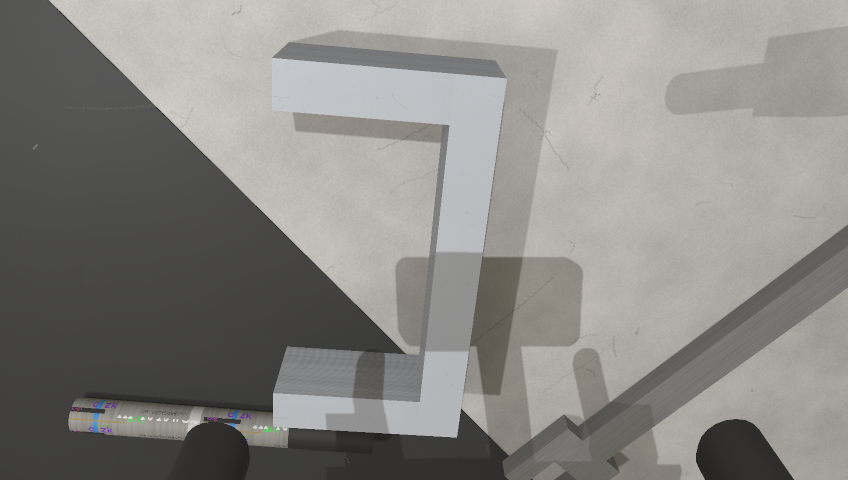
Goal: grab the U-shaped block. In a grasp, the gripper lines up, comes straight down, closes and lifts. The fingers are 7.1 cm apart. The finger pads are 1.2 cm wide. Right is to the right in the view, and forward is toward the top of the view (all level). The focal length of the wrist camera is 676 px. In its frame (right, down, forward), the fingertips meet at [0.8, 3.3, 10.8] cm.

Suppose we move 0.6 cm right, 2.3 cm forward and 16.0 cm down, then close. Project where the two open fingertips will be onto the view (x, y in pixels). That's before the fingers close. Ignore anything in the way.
[355, 86] and [552, 87]

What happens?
A finger hits the U-shaped block on the way in.

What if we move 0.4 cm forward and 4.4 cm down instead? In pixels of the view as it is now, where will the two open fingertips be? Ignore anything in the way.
[293, 291] and [619, 290]

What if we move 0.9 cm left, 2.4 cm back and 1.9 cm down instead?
[241, 476] and [595, 473]
